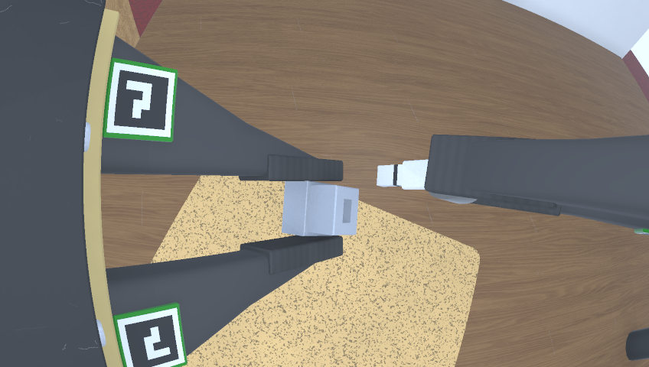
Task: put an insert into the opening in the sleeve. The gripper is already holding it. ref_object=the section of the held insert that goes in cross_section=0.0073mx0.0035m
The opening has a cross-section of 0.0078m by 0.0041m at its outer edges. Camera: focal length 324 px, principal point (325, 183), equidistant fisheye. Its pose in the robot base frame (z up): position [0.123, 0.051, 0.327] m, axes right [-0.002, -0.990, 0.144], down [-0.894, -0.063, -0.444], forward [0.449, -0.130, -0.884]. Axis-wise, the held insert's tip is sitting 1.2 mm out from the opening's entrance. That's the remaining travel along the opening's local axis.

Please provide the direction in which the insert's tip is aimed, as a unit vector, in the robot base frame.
[0.29, 0.62, -0.72]
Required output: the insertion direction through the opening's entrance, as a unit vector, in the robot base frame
[0.30, 0.64, -0.71]
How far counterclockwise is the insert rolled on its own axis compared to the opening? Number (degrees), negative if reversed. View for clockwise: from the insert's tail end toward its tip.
-2
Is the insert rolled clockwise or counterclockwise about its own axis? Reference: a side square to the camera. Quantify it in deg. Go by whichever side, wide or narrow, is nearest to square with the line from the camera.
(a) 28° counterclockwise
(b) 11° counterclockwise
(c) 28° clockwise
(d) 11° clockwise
d
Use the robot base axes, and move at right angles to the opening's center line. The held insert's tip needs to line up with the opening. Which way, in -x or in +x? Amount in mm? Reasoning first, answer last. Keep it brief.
Move down in the image ≈ 12.3 mm, along [-0.91, -0.04, -0.42]
Move away from the camera ≈ -17.3 mm, along [0.30, -0.77, -0.56]
x: 12.3 × -0.91 + -17.3 × 0.3 = -16.4 mm
Answer: -x, 16.4 mm
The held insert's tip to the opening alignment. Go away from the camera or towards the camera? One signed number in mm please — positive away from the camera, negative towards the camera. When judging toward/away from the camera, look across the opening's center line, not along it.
-17.3
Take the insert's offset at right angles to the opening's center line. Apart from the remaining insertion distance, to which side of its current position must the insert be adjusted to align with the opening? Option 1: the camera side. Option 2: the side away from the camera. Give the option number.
1
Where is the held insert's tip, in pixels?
(379, 176)
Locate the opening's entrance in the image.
(347, 211)
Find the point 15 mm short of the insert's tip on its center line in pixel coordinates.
(415, 174)
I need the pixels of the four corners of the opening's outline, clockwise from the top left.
(344, 198), (351, 199), (350, 223), (342, 222)
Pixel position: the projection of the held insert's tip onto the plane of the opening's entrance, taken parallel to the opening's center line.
(377, 176)
